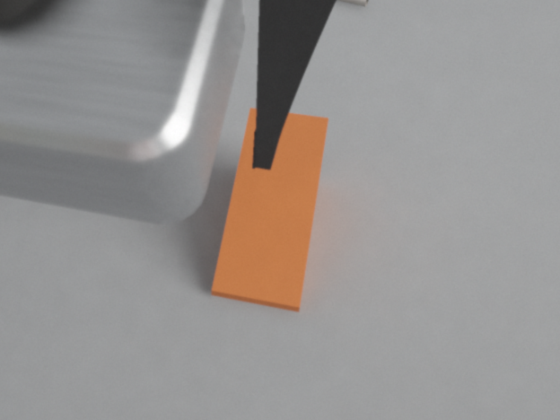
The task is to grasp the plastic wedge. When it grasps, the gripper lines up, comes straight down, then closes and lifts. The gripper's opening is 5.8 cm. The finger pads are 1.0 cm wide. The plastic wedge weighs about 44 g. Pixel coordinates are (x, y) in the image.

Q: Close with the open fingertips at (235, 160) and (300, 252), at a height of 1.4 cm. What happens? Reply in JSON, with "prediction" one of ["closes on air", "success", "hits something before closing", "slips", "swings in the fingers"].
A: {"prediction": "hits something before closing"}
